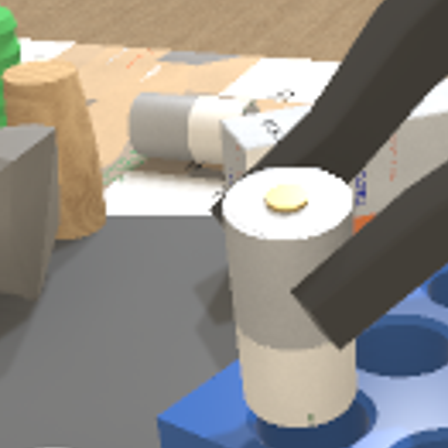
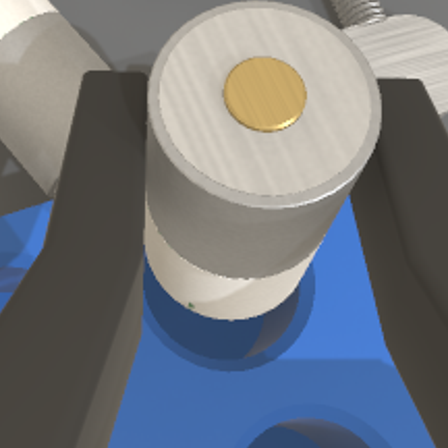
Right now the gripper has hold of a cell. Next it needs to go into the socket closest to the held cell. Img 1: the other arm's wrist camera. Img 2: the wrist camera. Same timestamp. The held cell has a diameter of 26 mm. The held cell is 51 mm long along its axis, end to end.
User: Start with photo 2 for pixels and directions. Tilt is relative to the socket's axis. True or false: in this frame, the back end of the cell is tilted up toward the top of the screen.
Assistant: True
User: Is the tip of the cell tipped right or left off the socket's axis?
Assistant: right
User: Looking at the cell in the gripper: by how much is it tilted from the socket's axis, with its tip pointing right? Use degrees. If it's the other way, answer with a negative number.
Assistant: 7
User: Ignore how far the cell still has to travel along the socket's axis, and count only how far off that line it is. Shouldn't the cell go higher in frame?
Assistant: No
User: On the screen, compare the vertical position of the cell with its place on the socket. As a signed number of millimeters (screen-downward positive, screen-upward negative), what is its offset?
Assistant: -3.7 mm
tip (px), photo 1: (300, 389)
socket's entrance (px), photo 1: (311, 415)
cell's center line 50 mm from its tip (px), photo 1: (287, 200)
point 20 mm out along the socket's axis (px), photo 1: (307, 342)
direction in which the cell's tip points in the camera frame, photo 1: [0.04, 0.68, 0.73]
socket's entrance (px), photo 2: (223, 273)
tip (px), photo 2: (225, 238)
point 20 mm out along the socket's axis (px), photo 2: (253, 246)
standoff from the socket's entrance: 9.8 mm
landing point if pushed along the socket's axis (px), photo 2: (212, 251)
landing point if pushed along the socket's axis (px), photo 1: (302, 424)
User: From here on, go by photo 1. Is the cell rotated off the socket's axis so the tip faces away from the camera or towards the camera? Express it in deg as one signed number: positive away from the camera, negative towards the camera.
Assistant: 9
